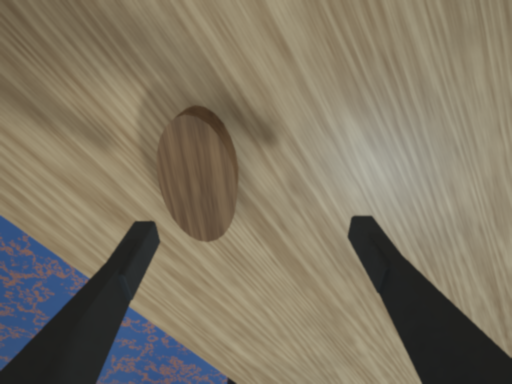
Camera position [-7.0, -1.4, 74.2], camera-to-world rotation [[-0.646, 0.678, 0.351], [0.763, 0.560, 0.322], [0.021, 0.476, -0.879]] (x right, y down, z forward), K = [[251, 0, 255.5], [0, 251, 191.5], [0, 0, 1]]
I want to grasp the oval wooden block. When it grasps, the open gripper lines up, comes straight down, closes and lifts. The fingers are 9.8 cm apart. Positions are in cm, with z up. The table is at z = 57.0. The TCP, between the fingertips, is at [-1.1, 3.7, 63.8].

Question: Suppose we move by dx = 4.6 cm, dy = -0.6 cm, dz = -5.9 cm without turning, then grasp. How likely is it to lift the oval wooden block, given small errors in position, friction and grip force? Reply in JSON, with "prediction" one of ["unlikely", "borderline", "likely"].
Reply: {"prediction": "borderline"}

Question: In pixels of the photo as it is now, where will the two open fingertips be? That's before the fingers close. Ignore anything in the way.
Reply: [145, 218] and [272, 215]

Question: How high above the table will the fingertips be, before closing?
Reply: 0.9 cm

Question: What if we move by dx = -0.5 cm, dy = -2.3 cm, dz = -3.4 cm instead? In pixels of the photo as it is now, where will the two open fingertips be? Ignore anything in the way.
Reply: [146, 172] and [311, 168]

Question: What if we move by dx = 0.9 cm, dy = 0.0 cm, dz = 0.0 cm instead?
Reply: [149, 242] and [336, 237]
